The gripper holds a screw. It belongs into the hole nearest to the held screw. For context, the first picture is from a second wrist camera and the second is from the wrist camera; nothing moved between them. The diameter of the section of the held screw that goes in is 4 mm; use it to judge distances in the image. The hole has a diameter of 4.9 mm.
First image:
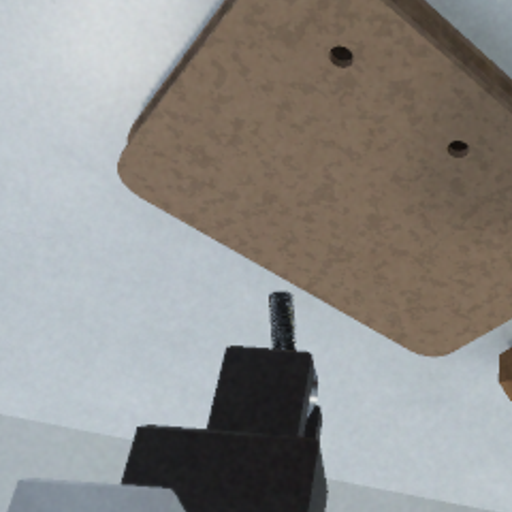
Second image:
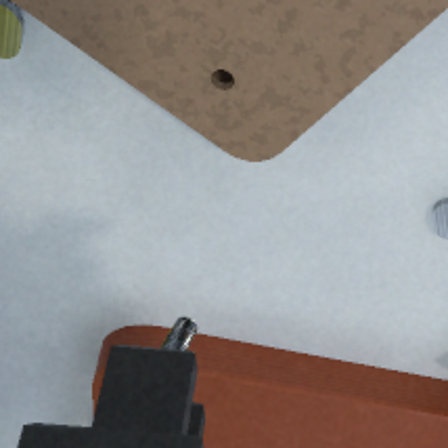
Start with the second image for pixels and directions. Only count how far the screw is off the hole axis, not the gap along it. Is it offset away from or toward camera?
Away

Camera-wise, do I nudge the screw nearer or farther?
nearer

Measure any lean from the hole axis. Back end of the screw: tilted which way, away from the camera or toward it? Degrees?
Toward the camera, 11°

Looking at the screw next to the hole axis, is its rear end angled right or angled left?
Left
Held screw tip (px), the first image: [280, 295]
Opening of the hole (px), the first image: [341, 57]
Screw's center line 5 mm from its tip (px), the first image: [282, 324]
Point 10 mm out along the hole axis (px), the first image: [334, 89]
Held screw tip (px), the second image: [187, 325]
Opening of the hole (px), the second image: [222, 79]
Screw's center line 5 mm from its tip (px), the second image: [176, 343]
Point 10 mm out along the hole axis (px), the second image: [216, 112]
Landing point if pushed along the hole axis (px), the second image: [230, 86]
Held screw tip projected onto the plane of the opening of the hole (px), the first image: [333, 49]
